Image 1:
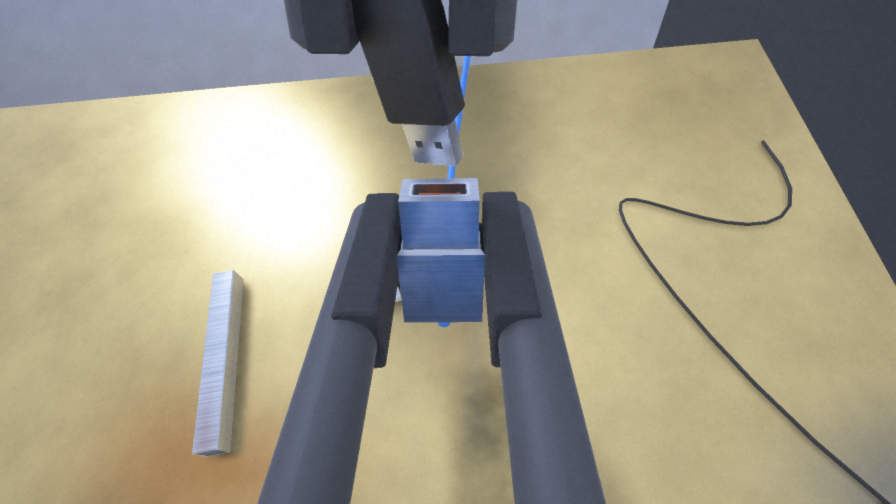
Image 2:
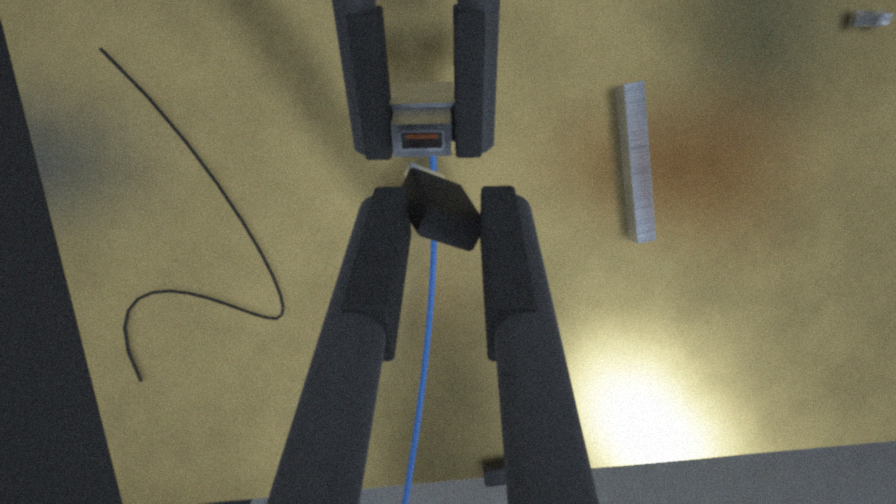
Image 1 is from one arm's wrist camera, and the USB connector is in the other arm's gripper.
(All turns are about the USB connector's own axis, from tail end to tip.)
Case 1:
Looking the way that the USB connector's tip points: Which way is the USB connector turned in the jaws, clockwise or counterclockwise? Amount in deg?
Clockwise, 26 degrees
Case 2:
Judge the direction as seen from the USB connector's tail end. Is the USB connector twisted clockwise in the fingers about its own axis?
Yes
